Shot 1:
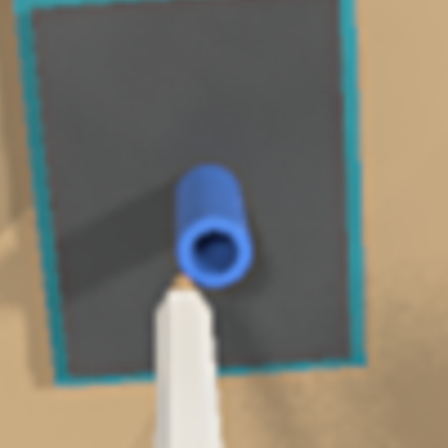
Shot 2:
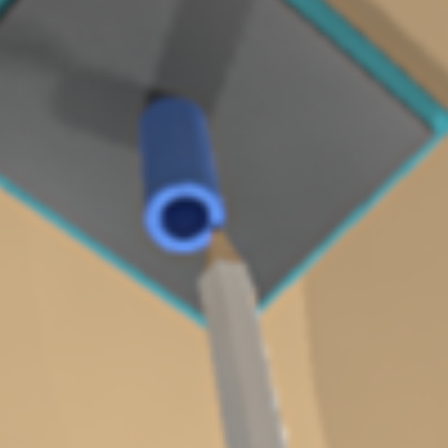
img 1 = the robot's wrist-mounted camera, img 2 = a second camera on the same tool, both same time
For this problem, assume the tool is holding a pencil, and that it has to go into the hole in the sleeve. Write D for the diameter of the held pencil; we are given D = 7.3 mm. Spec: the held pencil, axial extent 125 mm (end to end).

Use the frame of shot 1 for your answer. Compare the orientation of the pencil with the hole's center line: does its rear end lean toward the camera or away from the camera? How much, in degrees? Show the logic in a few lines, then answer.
If it were straight, the pencil would be seen about 20° from end-on
It's seen about 20° from end-on
Its rear end leans 20 - 20 = 0°
=> 0°

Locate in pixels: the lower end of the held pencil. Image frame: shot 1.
(182, 273)

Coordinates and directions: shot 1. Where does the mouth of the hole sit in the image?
(214, 253)

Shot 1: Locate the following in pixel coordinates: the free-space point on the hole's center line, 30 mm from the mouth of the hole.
(222, 324)

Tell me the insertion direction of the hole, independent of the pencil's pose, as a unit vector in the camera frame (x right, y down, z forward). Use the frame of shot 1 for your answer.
[-0.04, -0.34, 0.94]

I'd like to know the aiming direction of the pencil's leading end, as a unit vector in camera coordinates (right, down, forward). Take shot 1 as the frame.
[-0.04, -0.34, 0.94]

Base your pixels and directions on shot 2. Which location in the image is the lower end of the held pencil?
(214, 224)

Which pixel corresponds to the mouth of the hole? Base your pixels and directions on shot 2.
(184, 218)

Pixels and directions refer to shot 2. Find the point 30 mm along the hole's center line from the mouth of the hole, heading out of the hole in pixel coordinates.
(201, 330)

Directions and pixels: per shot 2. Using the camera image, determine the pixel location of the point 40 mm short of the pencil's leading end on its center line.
(246, 393)

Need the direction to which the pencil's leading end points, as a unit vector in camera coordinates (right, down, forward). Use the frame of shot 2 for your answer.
[-0.18, -0.60, 0.78]

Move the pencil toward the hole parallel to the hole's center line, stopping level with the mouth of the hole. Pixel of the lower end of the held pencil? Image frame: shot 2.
(209, 194)

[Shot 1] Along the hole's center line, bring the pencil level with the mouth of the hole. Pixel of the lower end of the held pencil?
(181, 254)
